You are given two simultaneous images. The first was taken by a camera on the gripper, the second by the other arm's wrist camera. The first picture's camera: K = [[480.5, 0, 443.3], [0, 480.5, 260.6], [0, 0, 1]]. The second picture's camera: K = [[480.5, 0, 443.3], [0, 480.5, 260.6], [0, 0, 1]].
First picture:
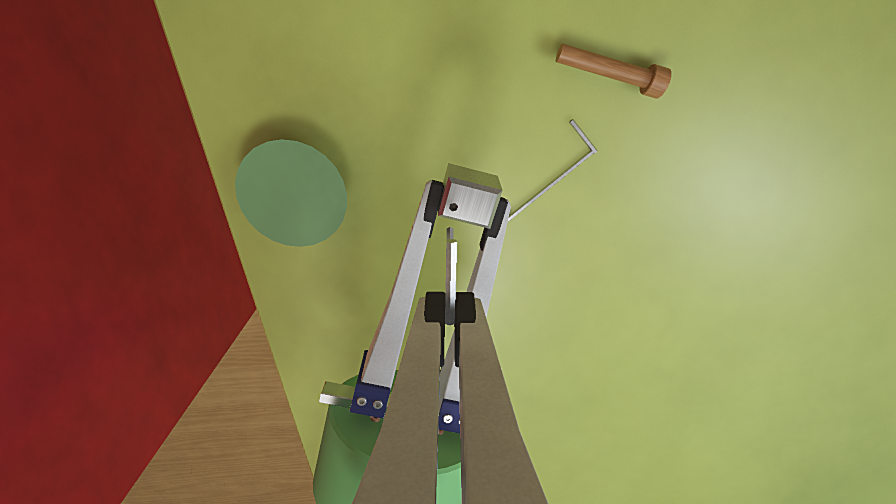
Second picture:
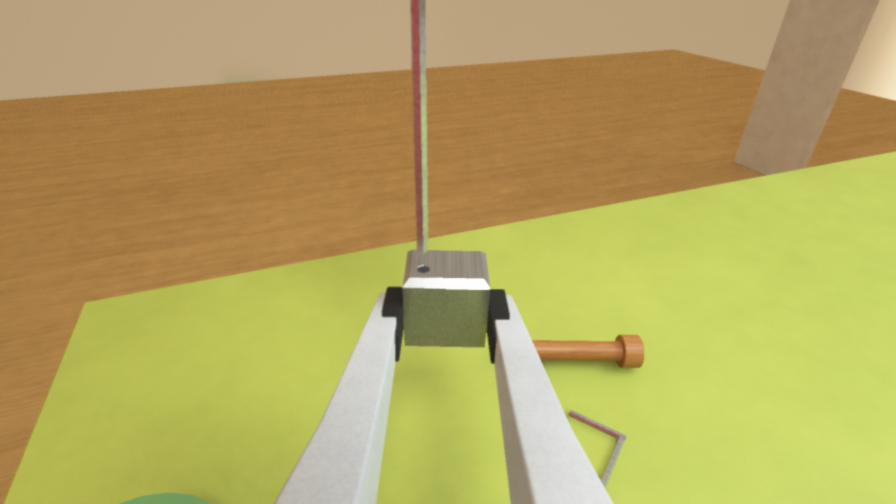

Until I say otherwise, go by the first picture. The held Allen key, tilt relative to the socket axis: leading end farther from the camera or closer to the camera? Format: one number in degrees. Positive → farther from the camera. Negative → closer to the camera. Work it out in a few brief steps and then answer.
Leading end at (449, 230)
50 mm back along its center line: (449, 286)
If it were straight, that would be at (451, 289)
The difference has a component of 2.8 px closer to the camera
At about 2.67 px/mm, that's 2.8 / 2.67 = 1.0 mm
Its tail end leans asin(1.0 / 50) = 1° that way, so its leading end points farther from the camera
=> 1
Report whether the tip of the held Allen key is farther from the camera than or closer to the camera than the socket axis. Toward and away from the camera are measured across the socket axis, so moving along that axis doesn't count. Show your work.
The first picture: leading end at (449, 230), socket at (453, 207)
The second picture: leading end at (422, 250), socket at (423, 269)
Let g be the gap along the axis, d the offset away from the first picture's camera, and s the offset to the right in the first picture
s ≈ -1.9 mm
In the first picture it looks 9.4 mm out along the axis: 0.34 g + 0.94 d + 0.01 s = 9.4
In the second picture it looks 4.8 mm out along the axis: 0.83 g - 0.54 d + 0.14 s = 4.8
Solving: g = 10.2 mm, d = 6.3 mm
=> Farther
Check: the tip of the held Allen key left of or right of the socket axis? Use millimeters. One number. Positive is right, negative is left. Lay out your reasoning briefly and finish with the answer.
Leading end at (449, 230), socket at (453, 207)
Gap along the axis ≈ 10.3 mm
Pushed straight in, it lands at (449, 220)
Its miss has a component of 4.3 px left
Scale that way ≈ 2.3 px/mm
Offset = 4.3 / 2.3 = 1.9 mm
=> -1.9
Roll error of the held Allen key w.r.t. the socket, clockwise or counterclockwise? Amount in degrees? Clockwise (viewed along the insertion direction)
Hard to tell from this view: somewhere between 7 deg counterclockwise and 41 deg counterclockwise. I'd look again from closer, or from another side.
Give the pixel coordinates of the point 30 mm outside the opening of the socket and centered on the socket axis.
(454, 234)
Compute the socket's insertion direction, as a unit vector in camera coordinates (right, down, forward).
[0.00, -0.45, 0.90]
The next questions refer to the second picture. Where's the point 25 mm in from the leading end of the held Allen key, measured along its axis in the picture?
(420, 158)
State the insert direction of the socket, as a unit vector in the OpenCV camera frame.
[-0.02, 0.84, 0.55]
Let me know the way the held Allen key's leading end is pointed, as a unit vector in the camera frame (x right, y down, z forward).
[-0.01, 0.85, 0.53]
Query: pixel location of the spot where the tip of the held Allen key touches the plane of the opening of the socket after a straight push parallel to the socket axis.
(422, 282)
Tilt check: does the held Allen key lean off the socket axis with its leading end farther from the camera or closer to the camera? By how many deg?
1 deg closer
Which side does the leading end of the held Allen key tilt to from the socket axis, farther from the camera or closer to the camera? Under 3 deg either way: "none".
none
